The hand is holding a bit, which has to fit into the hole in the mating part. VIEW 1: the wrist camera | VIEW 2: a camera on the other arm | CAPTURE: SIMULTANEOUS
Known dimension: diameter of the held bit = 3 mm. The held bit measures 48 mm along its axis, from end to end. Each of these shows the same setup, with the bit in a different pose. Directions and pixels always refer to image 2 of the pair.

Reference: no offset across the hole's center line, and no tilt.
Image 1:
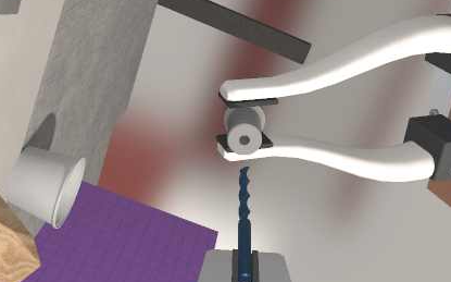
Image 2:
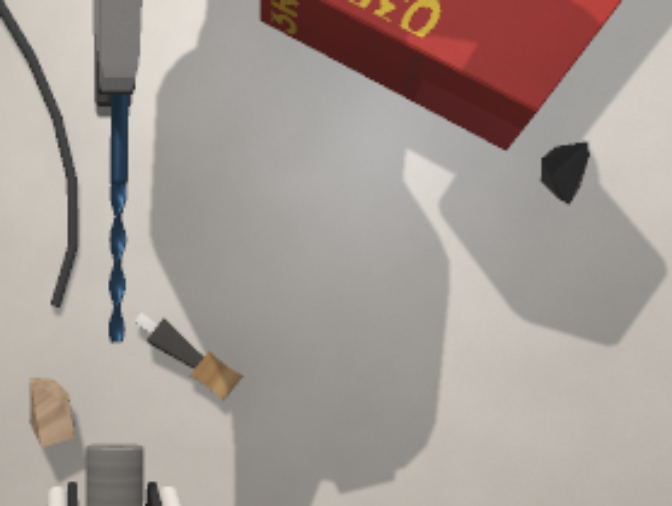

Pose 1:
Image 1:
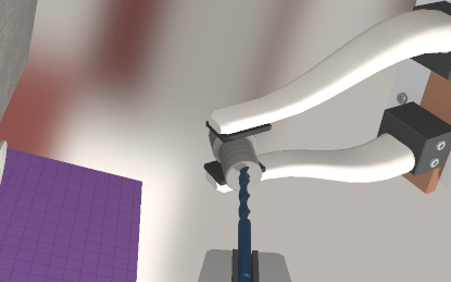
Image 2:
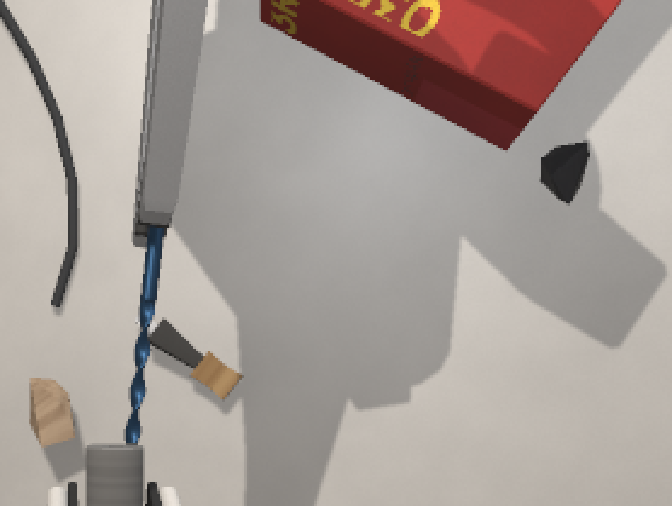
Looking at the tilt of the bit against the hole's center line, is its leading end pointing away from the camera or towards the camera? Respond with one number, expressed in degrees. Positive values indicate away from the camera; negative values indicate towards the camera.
-12.0
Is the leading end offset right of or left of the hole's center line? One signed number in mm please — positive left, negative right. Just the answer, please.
-3.0
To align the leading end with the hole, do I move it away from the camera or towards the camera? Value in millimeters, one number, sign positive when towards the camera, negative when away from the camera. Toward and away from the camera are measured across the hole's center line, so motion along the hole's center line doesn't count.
0.5
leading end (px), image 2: [131, 443]

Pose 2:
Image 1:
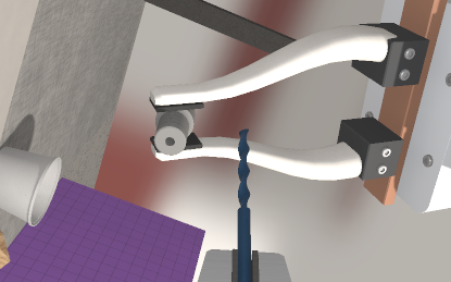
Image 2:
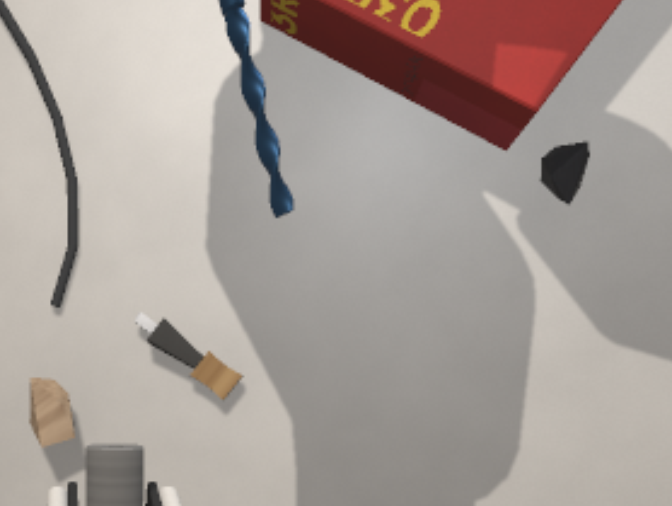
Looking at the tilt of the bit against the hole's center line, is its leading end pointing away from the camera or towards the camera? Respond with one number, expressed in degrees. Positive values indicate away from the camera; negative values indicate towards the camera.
5.1
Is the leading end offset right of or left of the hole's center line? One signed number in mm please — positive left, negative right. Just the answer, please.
-25.5
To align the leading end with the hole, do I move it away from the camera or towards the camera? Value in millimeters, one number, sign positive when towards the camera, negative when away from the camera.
-18.9
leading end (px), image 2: [284, 214]
